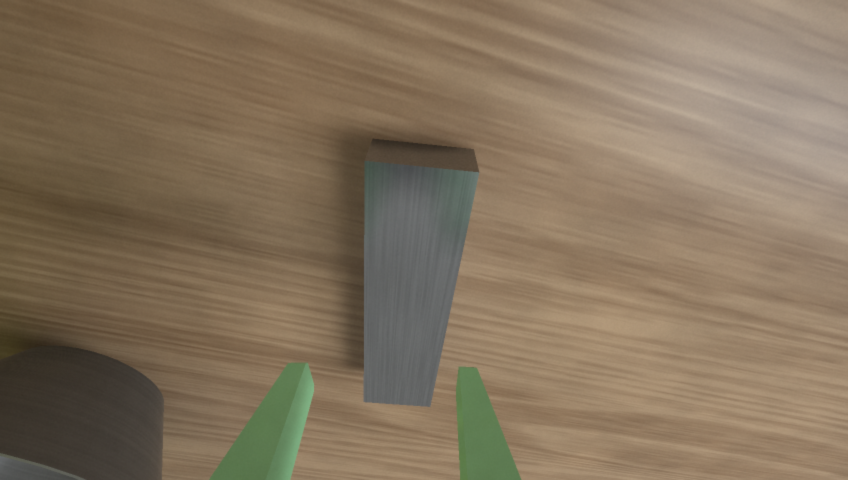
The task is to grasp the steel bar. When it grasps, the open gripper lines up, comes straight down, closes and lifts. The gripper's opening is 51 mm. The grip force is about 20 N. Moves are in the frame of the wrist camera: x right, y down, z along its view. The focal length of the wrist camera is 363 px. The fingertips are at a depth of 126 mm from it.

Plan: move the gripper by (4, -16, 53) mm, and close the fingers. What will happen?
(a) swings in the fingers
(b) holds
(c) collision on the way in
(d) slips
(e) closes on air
b
